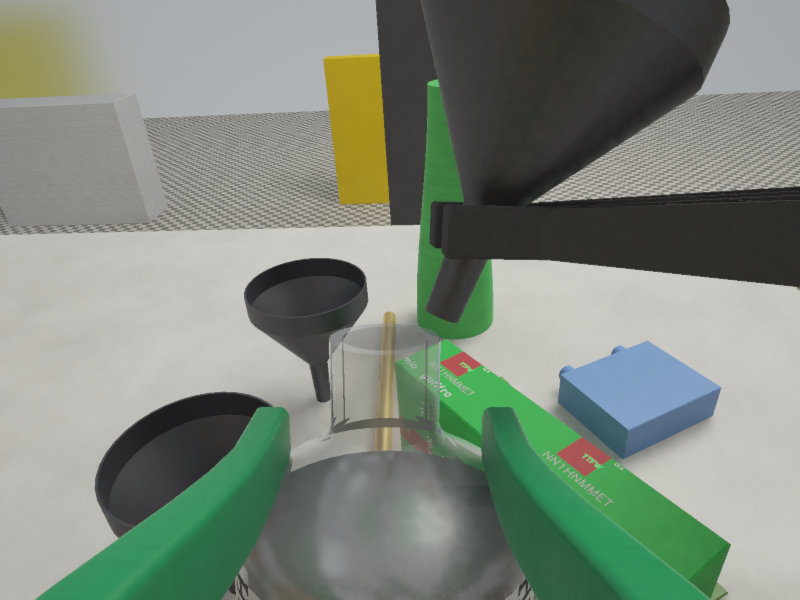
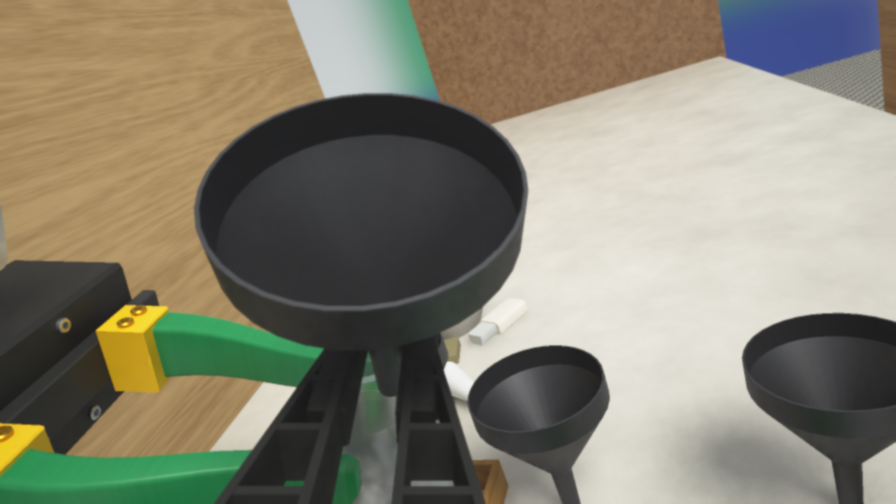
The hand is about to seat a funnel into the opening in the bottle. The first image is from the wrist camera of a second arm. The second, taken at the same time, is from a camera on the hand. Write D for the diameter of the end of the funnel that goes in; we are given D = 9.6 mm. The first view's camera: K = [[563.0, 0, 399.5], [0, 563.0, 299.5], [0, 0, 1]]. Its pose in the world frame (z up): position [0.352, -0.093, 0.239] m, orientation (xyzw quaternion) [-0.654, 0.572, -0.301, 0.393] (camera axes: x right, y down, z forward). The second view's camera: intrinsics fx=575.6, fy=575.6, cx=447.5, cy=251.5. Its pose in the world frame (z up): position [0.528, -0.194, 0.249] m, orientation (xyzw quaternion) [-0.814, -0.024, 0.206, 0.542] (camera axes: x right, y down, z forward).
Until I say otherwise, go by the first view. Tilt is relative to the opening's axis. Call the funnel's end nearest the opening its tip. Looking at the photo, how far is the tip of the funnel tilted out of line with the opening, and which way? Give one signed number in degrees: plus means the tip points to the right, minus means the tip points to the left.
-21.3°

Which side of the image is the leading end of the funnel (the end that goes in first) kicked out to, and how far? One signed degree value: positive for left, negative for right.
21.3°

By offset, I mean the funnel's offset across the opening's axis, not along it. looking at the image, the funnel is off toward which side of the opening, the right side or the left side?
the right side

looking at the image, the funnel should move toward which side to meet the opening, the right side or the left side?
the left side

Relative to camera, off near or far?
Far

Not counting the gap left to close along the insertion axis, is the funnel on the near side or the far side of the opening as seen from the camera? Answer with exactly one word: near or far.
far

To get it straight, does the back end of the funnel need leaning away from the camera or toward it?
Toward the camera

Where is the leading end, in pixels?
(441, 315)

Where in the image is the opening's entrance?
(384, 337)

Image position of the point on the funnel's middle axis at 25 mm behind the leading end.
(487, 205)

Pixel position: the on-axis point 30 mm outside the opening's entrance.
(383, 180)

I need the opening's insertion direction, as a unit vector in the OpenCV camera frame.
[0.00, 0.98, 0.21]

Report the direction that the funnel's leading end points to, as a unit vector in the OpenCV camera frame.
[-0.37, 0.92, 0.16]

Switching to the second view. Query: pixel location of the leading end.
(392, 383)

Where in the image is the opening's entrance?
(359, 359)

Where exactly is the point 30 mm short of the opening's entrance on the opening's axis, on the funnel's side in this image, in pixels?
(352, 264)

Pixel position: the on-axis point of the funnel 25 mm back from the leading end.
(384, 327)

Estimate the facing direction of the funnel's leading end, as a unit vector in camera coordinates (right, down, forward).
[0.00, 0.69, 0.73]

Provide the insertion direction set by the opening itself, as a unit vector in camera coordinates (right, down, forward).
[0.00, 0.90, 0.43]

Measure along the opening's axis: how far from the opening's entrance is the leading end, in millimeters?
1.6 mm

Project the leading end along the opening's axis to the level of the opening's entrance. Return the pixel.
(392, 388)

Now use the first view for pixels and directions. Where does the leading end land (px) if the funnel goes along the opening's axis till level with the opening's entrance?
(441, 322)
